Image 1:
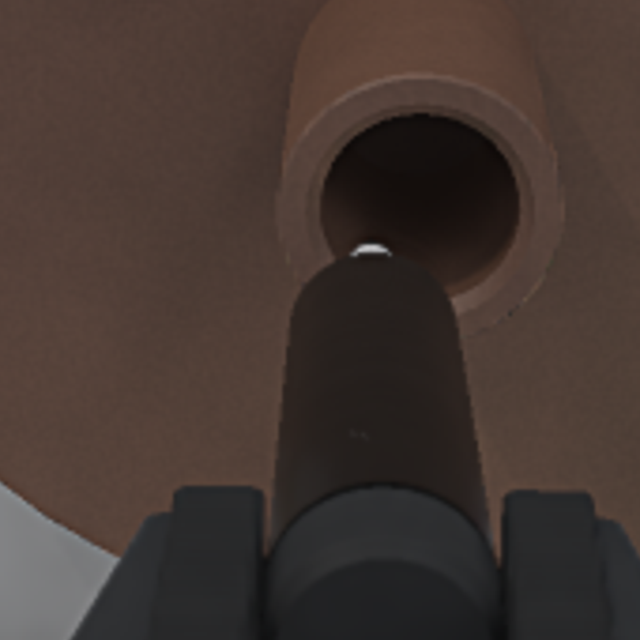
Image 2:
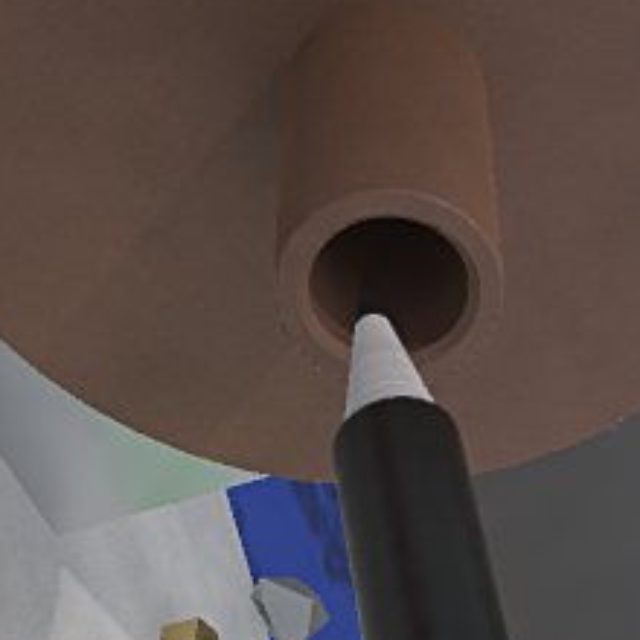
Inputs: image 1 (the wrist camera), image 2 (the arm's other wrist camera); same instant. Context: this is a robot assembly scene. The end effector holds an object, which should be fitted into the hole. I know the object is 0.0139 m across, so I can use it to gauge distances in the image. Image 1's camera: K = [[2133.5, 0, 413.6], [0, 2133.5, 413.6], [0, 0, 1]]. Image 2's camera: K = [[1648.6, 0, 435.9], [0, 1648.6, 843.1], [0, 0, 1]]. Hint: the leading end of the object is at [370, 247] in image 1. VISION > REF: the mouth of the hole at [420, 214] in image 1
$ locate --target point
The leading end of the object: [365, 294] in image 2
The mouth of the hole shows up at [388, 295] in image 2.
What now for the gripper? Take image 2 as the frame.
Swing the object's back end 6° left, pivoting on its leading end. Move the object 2.8 mm right and 4.1 mm to the far side. Then guide it straight in.
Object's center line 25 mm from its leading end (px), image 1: [373, 321]
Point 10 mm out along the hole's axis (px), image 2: [390, 347]
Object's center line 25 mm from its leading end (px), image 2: [392, 428]
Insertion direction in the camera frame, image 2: [-0.03, -0.80, 0.60]
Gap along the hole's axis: 5.5 mm
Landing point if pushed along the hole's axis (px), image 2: [365, 266]
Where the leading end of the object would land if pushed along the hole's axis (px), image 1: [371, 226]
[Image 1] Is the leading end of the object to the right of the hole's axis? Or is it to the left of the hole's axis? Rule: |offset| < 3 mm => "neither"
Left
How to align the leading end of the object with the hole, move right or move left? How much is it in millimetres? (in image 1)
4.8 mm right
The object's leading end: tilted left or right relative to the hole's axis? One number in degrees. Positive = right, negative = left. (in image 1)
-1
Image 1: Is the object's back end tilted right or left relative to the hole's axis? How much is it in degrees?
1° right
